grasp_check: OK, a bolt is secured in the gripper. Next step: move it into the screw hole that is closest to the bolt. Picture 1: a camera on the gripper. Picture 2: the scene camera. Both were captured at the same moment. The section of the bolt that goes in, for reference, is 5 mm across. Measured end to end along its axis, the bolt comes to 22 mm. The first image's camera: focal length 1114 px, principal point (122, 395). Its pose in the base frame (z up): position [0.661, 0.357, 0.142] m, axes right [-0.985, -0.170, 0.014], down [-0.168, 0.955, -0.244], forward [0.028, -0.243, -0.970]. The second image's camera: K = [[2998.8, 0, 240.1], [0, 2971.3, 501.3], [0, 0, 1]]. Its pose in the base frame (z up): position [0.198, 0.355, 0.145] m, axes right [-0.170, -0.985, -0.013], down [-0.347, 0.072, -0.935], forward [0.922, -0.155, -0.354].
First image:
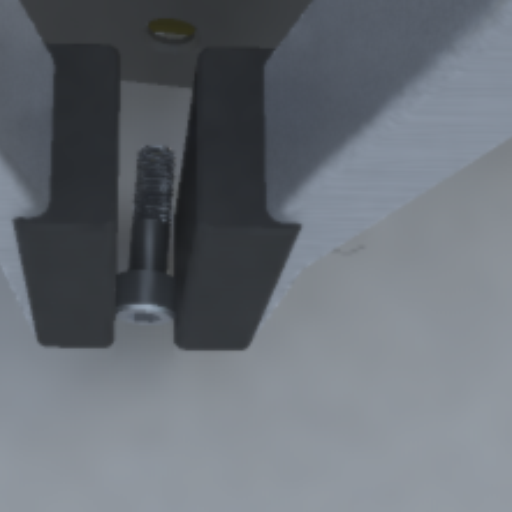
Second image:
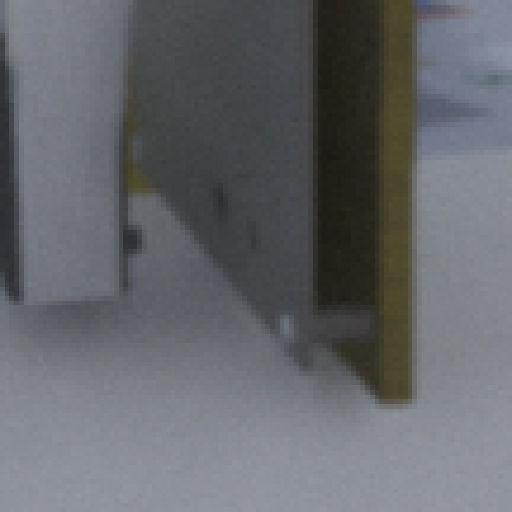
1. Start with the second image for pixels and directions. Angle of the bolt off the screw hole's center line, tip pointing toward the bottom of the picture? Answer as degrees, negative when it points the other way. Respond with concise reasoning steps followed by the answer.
Tip at (140, 239)
10 mm back along its center line: (80, 246)
If it were straight, that would be at (79, 243)
The difference has a component of 2.4 px toward the bottom of the picture
At about 6.15 px/mm, that's 2.4 / 6.15 = 0.4 mm
Its back end leans asin(0.4 / 10) = 2° that way, so its tip points toward the top of the picture
So: -2
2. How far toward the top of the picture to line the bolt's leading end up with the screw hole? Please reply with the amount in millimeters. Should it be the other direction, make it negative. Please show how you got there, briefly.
Tip at (140, 239), screw hole at (220, 202)
Gap along the axis ≈ 13.4 mm
Pushed straight in, it lands at (220, 233)
Its miss has a component of 31.0 px toward the bottom of the picture
Scale that way ≈ 6.1 px/mm
Offset = 31.0 / 6.1 = 5.1 mm
So: 5.1
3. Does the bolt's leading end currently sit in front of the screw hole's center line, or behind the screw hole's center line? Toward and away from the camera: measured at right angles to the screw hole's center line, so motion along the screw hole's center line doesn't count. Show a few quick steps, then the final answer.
The second image: tip at (140, 239), screw hole at (220, 202)
The first image: tip at (156, 152), screw hole at (170, 36)
Let g be the gap along the axis, d the offset away from the second image's camera, and s the offset downward in the second image
s ≈ 5.1 mm
In the second image it looks 13.4 mm out along the axis: 0.98 g + 0.21 d = 13.4
In the first image it looks 0.0 mm across the axis (right is positive): -0.96 d + 0.28 s = 0.0
Solving: g = 13.4 mm, d = 1.5 mm
So: behind
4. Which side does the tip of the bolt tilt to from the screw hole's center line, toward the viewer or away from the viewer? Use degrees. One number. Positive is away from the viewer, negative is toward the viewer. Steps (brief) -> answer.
If it were straight, the bolt would be seen about 80° from end-on
It's seen about 78° from end-on
Its back end leans 80 - 78 = 2° toward the viewer, so its tip points away from the viewer
So: 2
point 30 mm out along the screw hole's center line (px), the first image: (144, 260)
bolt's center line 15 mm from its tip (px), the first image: (148, 264)
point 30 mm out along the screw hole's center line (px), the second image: (37, 215)
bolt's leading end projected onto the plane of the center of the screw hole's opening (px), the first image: (168, 59)
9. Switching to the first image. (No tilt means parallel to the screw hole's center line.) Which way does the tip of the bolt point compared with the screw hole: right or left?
Left
